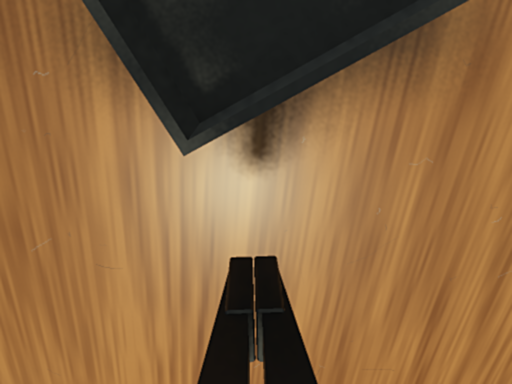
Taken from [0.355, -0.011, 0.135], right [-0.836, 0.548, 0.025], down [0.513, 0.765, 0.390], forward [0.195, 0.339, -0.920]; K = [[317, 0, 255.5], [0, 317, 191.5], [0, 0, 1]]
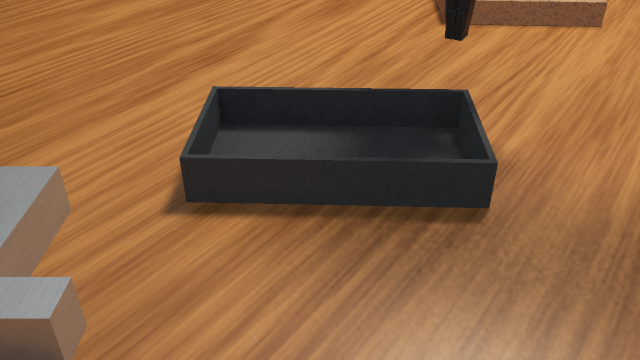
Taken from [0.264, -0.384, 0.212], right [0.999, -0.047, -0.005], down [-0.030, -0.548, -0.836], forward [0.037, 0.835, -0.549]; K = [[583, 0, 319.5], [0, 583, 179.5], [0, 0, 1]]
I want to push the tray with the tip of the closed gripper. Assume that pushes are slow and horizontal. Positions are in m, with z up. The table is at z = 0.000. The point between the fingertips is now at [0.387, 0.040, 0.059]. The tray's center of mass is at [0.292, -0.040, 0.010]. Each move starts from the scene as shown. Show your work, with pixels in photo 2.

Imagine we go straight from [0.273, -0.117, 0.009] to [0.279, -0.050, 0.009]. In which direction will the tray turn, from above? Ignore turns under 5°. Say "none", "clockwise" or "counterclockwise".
Center of mass: [337, 149]
Path: [315, 220] to [320, 159]
Looking along the push, its line passes 0.012 m left of the center of mass.
Pushing on the left turns it clockwise.
Answer: clockwise

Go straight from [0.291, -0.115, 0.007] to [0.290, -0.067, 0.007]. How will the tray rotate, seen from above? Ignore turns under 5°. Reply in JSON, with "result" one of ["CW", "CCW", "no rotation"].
Center of mass: [337, 149]
Path: [345, 219] to [338, 174]
Looking along the push, its line passes 0.002 m left of the center of mass.
That leaves almost no lever to turn it.
Answer: {"result": "no rotation"}

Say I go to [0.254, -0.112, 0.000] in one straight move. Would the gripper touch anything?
Path of the gripper's tip: [456, 36] to [282, 228]
Height above the table: 0.059 m to 0.000 m
After 0.161 m, a finger hits the tray at [338, 156].
Answer: Yes
